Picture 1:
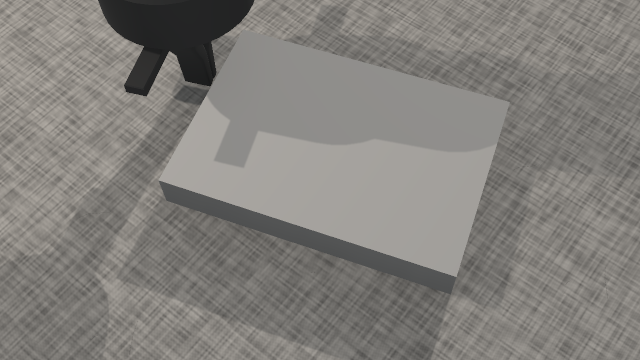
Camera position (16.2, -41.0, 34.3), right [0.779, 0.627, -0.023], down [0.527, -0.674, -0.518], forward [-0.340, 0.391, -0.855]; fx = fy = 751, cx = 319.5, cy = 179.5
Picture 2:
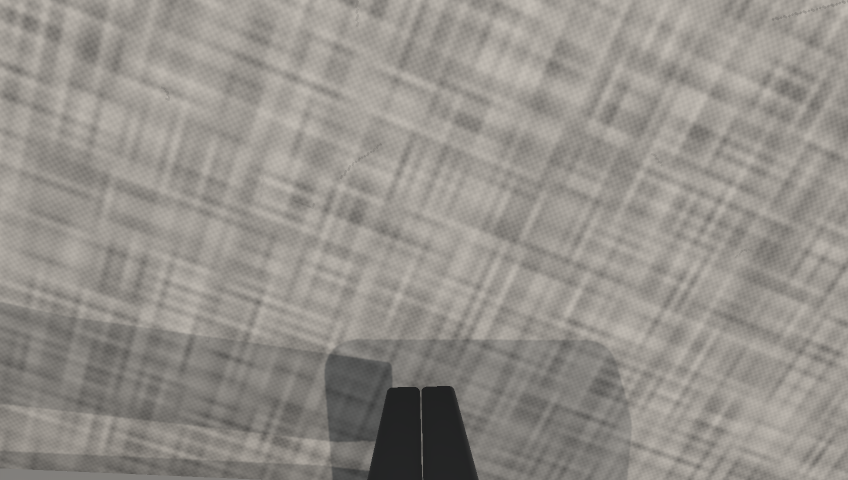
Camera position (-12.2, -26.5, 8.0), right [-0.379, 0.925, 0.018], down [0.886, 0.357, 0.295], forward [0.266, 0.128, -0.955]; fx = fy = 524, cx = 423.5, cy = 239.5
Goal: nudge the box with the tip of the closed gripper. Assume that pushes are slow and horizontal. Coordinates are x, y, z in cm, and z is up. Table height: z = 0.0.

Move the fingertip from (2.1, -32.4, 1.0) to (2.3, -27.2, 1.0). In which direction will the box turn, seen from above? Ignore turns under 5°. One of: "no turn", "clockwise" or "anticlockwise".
no turn
